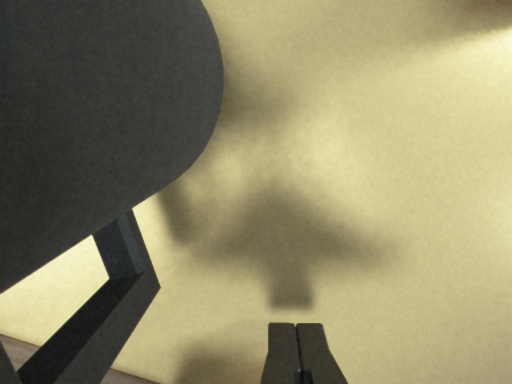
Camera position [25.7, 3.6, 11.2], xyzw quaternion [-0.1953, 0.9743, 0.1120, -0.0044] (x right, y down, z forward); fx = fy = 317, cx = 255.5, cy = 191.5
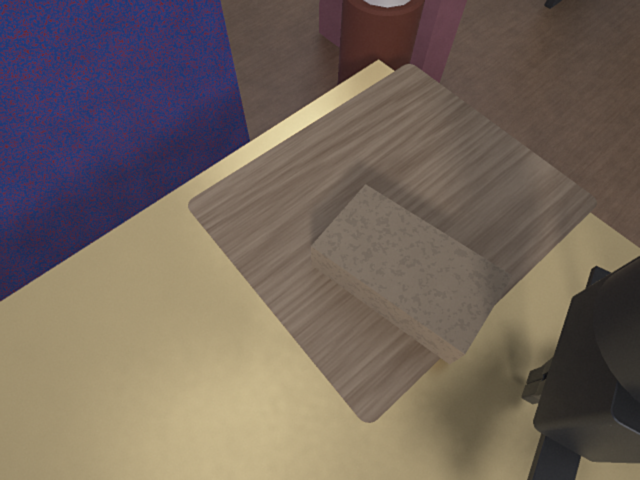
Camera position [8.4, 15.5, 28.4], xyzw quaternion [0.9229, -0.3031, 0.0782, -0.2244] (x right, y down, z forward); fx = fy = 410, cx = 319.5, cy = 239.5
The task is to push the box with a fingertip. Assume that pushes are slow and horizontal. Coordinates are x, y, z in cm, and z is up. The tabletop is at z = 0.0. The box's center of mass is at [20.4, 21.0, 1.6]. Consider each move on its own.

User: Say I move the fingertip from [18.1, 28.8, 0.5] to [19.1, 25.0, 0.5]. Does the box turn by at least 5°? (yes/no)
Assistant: no

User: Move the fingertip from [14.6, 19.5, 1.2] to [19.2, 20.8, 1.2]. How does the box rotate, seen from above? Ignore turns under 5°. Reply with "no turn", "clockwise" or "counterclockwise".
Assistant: no turn

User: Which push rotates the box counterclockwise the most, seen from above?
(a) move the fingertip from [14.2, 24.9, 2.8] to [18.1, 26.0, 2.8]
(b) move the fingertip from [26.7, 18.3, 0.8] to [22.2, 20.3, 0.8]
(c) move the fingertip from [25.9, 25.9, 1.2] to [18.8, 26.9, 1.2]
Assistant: (c)
